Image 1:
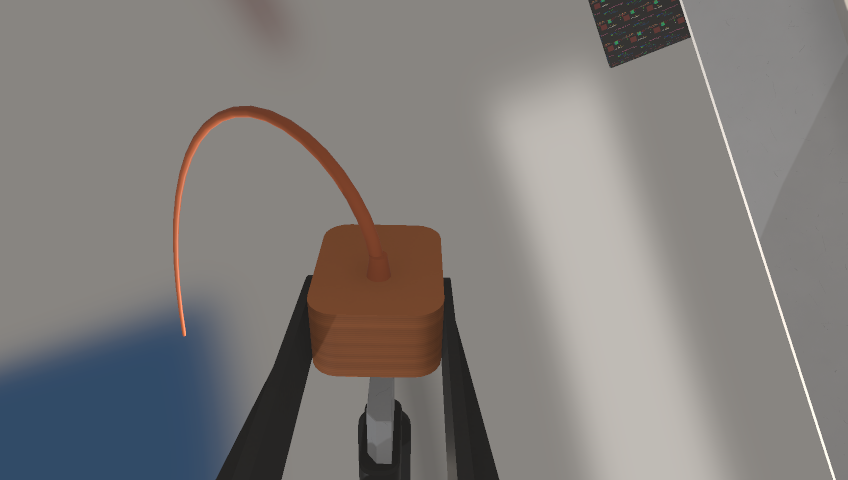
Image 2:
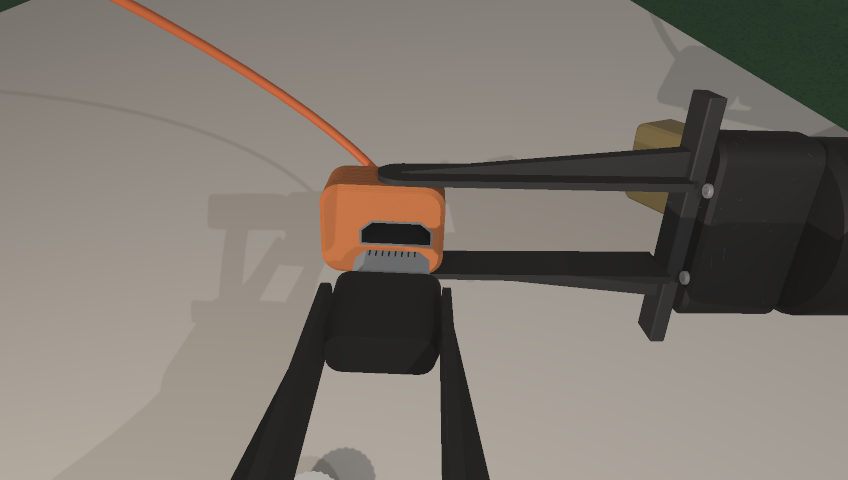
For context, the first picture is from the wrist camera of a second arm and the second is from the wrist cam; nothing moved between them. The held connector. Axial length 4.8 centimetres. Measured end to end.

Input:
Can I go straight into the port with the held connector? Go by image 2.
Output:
Yes. It's lined up and straight, so guide it straight in.
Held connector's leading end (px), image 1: [380, 390]
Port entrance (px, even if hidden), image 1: [379, 338]
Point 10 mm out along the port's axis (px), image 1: [380, 366]
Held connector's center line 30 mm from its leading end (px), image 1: [381, 459]
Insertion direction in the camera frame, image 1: [0.03, -0.86, -0.51]
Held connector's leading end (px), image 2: [392, 260]
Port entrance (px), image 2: [396, 233]
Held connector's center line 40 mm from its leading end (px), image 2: [382, 335]
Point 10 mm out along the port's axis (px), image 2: [394, 246]
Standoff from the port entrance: 19.4 mm
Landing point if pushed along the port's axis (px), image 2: [396, 233]
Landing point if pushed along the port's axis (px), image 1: [379, 338]
